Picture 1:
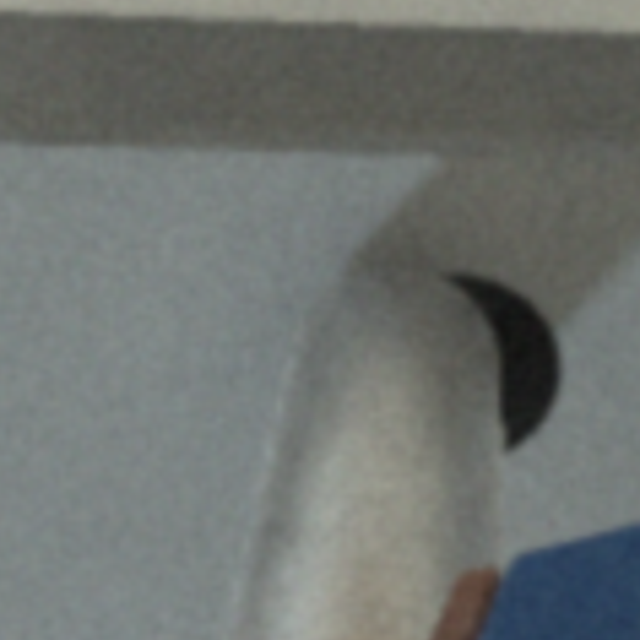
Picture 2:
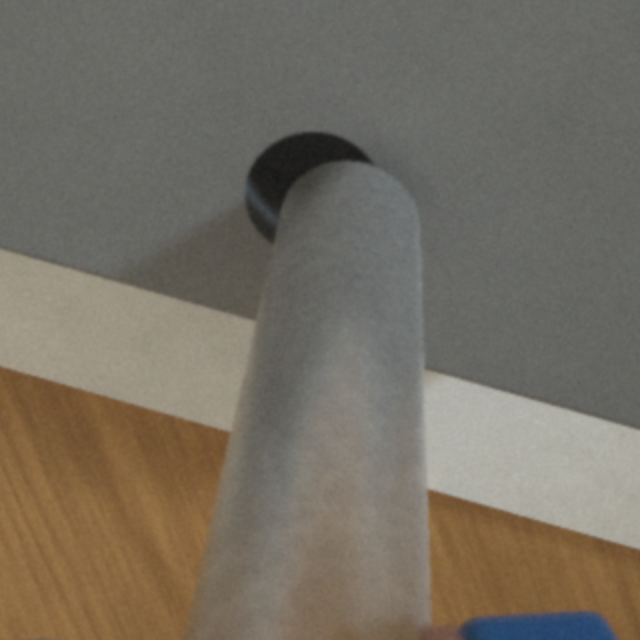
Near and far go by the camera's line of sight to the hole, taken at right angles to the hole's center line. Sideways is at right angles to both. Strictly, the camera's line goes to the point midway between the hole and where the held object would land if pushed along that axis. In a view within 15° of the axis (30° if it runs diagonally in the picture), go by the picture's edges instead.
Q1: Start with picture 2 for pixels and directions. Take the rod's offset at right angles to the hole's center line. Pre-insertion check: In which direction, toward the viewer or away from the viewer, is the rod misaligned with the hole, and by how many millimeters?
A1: Away from the viewer, 2.8 mm

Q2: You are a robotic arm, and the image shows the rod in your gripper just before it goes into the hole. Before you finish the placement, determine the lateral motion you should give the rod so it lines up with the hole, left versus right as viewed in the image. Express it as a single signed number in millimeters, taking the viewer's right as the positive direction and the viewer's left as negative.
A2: -3.7 mm

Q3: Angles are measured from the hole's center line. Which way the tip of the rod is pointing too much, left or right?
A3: It points too much to the right.

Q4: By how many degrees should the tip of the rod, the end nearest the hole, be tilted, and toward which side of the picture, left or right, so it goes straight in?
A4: 6° to the left

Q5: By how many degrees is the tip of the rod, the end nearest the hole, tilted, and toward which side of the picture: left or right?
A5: 6° to the right
